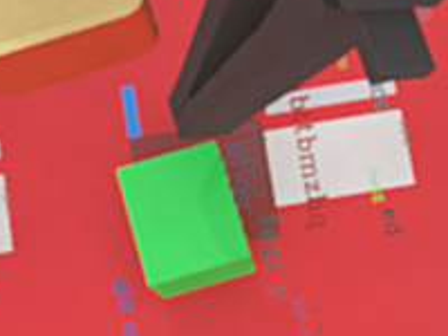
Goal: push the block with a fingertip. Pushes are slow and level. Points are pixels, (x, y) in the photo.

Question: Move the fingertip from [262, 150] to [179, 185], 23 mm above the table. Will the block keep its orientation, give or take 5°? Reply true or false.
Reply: false
